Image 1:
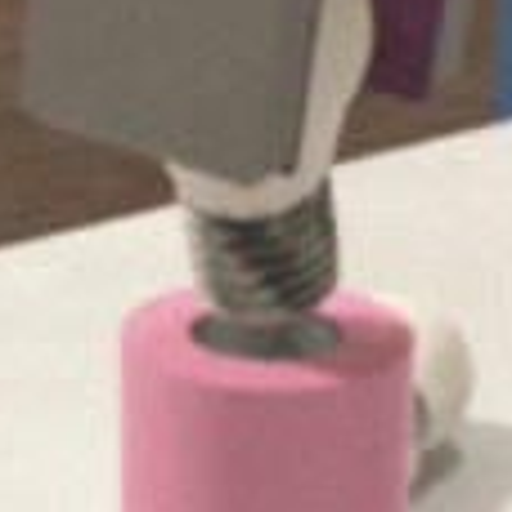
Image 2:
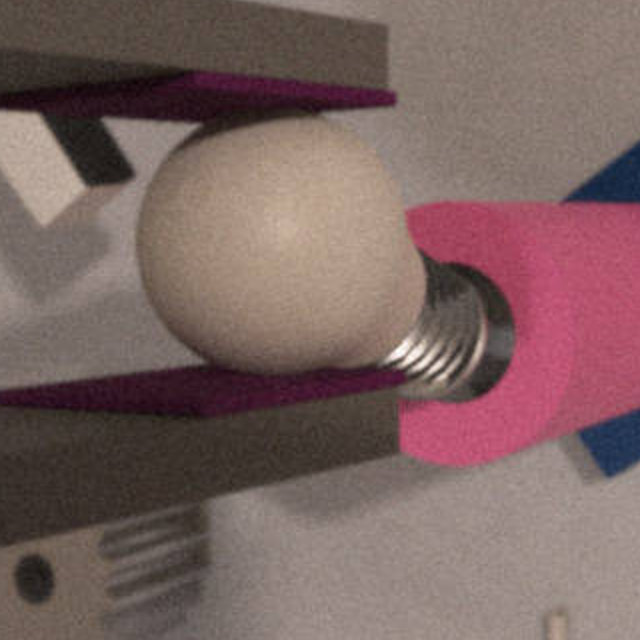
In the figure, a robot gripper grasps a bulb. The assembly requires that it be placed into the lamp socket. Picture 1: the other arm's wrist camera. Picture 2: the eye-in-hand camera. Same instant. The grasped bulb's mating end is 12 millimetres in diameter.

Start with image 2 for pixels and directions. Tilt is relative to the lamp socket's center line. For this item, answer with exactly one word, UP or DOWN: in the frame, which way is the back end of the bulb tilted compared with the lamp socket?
UP

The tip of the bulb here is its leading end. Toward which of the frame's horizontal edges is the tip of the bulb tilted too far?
Toward the bottom edge

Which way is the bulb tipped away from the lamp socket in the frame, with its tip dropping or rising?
dropping
